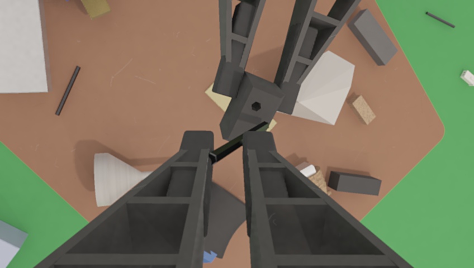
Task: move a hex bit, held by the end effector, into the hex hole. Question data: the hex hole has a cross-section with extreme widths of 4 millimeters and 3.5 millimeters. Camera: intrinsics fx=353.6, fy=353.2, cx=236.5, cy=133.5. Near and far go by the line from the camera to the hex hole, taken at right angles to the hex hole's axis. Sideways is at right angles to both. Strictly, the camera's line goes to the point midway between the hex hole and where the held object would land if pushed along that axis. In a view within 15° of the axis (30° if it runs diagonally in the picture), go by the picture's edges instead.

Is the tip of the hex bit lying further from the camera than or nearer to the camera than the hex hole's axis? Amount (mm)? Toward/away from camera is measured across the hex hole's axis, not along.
Further, 7.3 mm
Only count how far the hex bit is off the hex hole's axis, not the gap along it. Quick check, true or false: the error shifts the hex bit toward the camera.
False
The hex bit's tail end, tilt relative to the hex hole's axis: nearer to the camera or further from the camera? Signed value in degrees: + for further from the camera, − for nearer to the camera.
-24.7
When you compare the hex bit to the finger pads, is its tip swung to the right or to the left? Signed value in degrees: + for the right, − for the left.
23.1
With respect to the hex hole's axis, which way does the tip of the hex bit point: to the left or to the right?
Right
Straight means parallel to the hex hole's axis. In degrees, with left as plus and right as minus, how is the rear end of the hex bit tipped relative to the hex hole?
+20.6°
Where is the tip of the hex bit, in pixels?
(265, 125)
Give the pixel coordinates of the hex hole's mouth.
(256, 106)
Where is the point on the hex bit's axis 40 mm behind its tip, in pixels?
(220, 153)
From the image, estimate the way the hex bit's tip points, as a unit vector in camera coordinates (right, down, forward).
[0.37, -0.21, 0.90]
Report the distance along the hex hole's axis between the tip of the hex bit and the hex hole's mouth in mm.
2.8 mm
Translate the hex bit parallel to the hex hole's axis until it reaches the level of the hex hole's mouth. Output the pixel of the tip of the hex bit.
(263, 122)
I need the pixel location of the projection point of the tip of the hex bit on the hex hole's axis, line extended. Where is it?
(257, 109)
